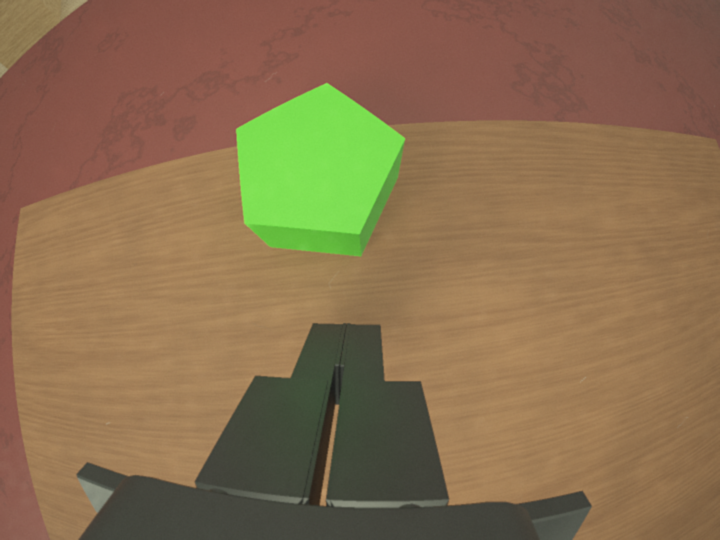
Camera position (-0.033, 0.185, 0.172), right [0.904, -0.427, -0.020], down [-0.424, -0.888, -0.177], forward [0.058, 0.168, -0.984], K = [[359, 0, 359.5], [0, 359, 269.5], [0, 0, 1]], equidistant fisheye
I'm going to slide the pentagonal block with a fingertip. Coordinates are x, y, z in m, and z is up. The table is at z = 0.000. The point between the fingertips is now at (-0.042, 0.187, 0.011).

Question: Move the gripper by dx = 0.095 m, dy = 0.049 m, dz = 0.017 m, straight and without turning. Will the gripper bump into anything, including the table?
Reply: No.

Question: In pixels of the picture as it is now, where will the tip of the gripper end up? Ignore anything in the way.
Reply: (485, 150)

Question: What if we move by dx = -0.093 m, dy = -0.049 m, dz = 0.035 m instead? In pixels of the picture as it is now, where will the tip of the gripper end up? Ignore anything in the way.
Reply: (192, 530)

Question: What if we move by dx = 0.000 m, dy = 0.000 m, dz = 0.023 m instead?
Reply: (343, 340)

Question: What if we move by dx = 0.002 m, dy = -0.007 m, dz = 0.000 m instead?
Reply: (357, 351)

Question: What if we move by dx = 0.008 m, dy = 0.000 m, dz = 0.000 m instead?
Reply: (363, 332)
